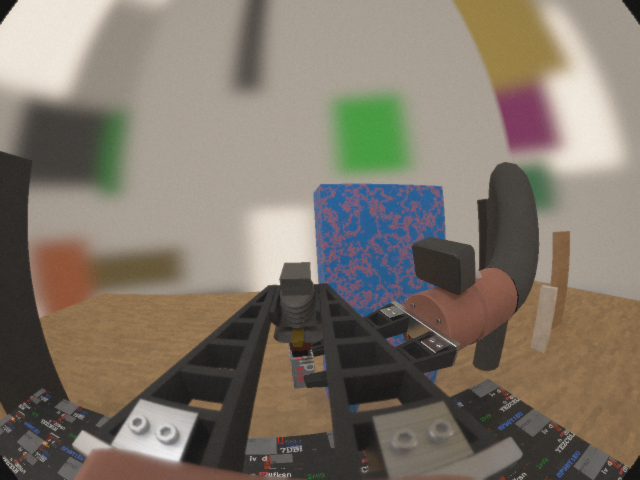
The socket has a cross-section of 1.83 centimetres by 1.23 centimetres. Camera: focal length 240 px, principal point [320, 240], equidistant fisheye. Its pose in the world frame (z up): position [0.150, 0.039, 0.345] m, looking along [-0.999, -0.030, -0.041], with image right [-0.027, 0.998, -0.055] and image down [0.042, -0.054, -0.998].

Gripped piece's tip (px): [301, 341]
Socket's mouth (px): [300, 348]
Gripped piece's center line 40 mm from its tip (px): [296, 280]
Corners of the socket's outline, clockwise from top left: [290, 341], [307, 339], [311, 355], [292, 357]
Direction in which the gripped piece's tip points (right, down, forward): [0.02, 0.98, 0.21]

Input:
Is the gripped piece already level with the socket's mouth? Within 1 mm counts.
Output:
No
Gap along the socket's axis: 17 mm
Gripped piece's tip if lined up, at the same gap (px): [298, 328]
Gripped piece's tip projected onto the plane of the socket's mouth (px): [302, 361]

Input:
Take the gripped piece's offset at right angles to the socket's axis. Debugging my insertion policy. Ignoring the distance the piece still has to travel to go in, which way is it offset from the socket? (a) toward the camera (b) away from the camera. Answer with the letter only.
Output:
a

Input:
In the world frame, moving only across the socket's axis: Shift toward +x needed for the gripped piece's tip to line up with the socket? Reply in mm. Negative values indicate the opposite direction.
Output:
-14

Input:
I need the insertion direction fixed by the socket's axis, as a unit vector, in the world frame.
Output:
[-0.17, -0.03, -0.98]

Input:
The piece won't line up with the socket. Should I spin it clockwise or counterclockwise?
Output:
Spin it 8° counterclockwise.

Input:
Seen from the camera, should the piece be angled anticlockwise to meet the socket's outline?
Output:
Yes

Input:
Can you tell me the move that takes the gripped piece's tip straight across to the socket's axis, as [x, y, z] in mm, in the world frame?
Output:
[-14.1, -2.8, 2.6]

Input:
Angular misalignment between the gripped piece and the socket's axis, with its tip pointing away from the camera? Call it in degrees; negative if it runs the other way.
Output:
0

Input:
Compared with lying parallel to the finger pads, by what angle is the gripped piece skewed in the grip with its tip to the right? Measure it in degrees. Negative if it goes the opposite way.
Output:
0

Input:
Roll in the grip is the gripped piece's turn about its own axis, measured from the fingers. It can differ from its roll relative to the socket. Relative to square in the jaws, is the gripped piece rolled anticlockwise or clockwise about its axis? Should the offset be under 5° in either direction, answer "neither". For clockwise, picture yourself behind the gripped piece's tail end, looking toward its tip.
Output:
neither

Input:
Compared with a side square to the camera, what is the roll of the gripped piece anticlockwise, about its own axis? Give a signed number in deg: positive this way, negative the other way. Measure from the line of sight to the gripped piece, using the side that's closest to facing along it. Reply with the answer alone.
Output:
-4

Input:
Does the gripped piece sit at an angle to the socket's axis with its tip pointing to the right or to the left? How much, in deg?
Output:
0°

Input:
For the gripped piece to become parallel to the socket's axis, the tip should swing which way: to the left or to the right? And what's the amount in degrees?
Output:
0°
